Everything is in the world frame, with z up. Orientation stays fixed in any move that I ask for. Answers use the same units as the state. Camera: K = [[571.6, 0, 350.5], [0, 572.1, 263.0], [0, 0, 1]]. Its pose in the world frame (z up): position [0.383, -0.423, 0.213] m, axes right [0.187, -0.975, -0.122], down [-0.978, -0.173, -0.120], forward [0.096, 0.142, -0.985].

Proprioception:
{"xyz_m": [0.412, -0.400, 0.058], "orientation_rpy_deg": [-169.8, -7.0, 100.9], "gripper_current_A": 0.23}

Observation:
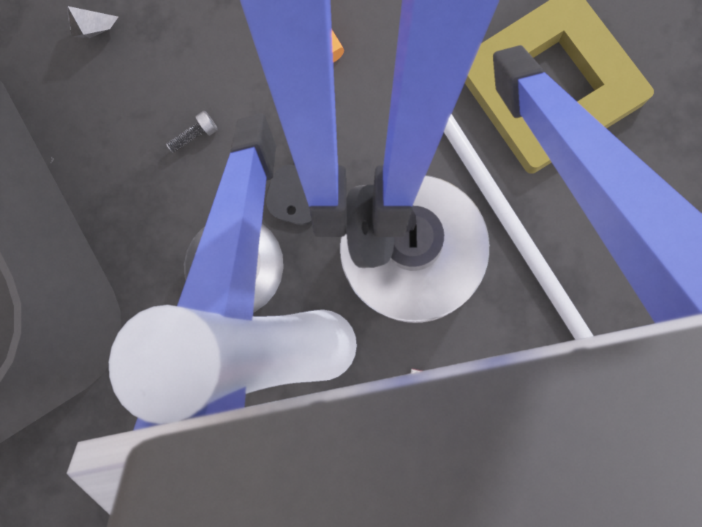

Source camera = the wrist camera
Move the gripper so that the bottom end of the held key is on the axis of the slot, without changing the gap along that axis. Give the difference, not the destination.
[-0.005, -0.001, 0.000]
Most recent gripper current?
0.23 A
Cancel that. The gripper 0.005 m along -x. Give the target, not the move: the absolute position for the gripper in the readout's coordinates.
[0.407, -0.400, 0.058]
